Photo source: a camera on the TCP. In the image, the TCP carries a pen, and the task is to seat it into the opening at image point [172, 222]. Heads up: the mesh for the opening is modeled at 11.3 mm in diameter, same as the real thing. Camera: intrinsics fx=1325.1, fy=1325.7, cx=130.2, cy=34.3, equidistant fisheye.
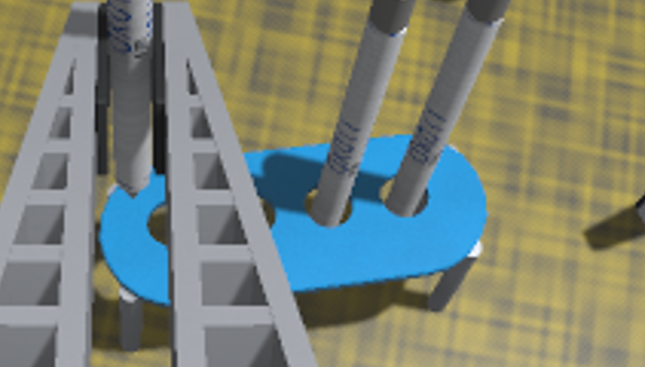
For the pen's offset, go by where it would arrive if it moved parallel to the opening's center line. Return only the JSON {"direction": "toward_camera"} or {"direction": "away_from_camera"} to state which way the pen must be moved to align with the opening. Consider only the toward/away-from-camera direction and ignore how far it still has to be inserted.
{"direction": "away_from_camera"}

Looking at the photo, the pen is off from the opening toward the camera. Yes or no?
Yes

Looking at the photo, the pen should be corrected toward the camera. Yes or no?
No

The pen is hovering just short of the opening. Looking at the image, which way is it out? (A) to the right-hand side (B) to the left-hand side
B

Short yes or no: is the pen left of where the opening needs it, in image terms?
Yes
